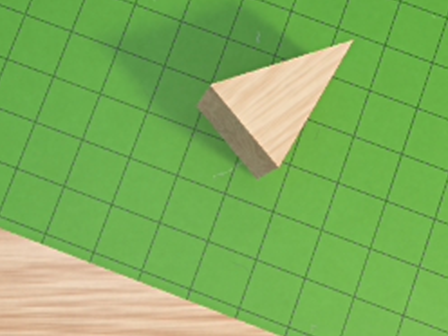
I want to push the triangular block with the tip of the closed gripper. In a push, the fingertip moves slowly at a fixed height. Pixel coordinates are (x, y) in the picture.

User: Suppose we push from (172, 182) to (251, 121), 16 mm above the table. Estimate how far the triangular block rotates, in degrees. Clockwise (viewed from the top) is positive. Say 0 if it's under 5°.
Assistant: 0
